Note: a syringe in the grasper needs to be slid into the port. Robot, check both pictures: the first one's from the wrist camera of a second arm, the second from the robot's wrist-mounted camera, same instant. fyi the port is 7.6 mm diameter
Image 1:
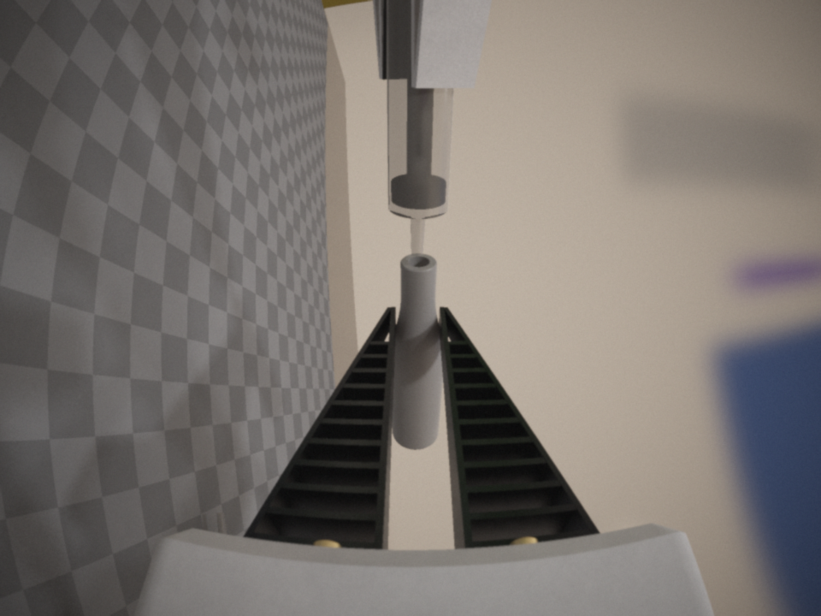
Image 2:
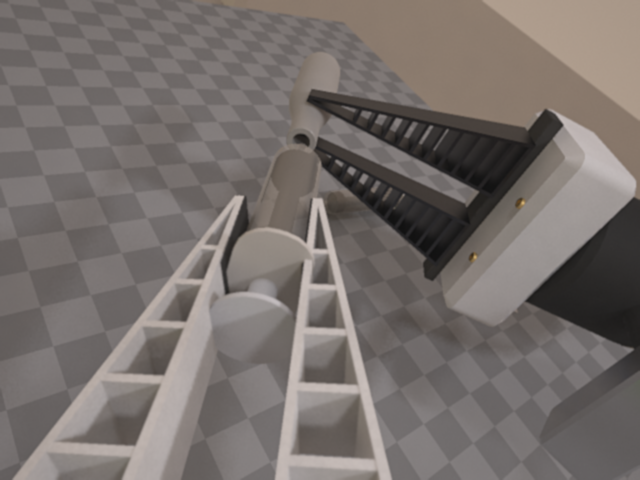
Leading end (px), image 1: (417, 253)
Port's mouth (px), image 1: (418, 261)
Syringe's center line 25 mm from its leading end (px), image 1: (418, 182)
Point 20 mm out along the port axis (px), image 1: (419, 207)
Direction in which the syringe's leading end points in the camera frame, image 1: [-0.01, 0.81, 0.59]
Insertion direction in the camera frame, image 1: [0.00, 0.81, 0.59]
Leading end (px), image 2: (302, 148)
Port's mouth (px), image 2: (301, 141)
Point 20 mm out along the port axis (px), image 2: (294, 164)
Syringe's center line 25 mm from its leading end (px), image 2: (294, 177)
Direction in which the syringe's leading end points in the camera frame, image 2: [0.09, -0.58, 0.81]
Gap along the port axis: 4 mm
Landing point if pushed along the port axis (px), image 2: (303, 144)
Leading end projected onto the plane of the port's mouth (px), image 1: (417, 263)

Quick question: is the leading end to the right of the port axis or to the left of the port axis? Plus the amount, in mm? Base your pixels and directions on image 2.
1 mm right

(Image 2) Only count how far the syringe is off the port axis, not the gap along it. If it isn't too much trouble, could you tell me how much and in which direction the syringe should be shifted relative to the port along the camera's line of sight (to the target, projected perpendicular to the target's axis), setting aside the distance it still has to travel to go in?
1 mm toward the camera

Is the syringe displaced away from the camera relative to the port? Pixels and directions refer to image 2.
Yes

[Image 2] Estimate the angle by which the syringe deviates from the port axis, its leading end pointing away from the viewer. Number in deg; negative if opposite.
0

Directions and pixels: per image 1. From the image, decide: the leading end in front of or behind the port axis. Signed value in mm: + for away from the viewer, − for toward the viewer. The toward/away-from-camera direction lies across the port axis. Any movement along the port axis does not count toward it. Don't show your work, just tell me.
-1

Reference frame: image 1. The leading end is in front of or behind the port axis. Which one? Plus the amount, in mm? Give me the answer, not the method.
1 mm in front
